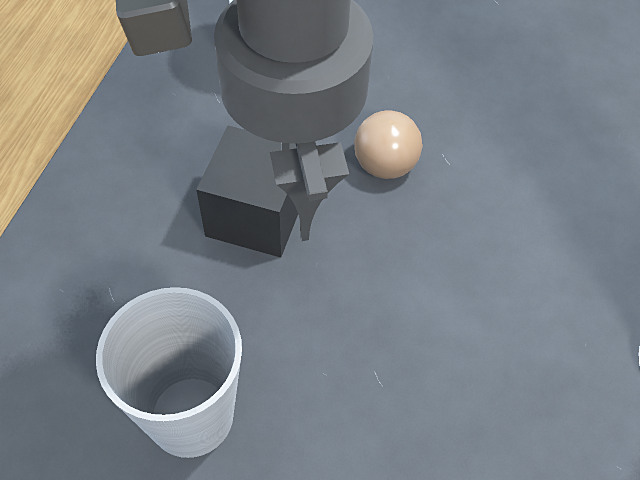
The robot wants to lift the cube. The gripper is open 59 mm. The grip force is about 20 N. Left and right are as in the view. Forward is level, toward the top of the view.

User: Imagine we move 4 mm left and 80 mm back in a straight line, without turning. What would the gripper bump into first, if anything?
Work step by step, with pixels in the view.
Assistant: Path of the gripper's tip: (294, 194) to (284, 321)
Height above the table: 145 mm to 145 mm
Nothing is in the way.
Answer: Nothing
